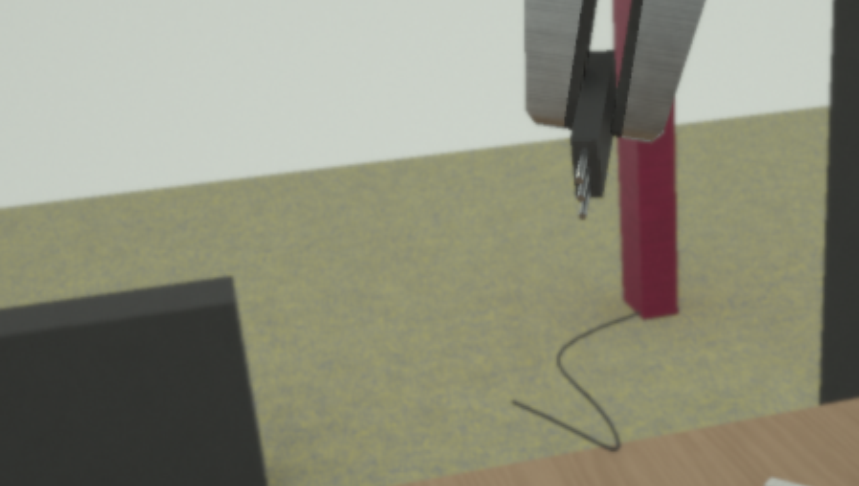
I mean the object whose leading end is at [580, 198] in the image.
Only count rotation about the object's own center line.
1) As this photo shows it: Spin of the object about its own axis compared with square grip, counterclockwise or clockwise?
Counterclockwise

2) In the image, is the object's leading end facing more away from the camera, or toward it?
Toward
